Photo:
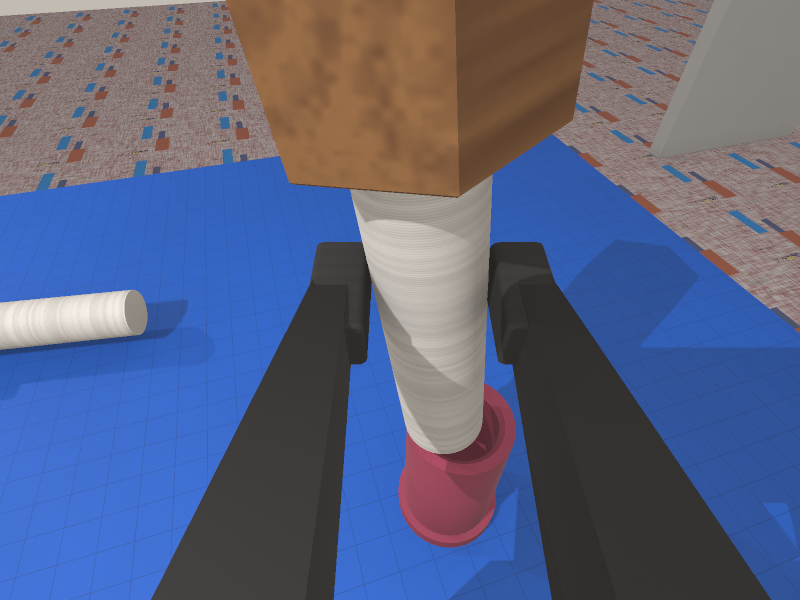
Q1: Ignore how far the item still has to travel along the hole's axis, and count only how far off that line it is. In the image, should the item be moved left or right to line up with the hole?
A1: Right

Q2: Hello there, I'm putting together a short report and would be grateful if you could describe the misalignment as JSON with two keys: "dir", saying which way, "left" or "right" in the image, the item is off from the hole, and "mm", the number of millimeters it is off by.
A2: {"dir": "left", "mm": 4}

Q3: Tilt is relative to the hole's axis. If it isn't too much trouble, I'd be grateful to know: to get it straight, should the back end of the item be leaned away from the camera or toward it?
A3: Away

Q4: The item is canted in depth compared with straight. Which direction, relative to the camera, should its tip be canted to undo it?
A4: Toward the camera

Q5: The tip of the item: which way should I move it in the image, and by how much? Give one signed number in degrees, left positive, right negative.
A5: 6°

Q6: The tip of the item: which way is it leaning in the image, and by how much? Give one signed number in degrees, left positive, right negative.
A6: -6°

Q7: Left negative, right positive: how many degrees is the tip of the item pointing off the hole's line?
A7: 6°

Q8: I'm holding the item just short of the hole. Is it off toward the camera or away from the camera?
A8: It's off toward the camera.
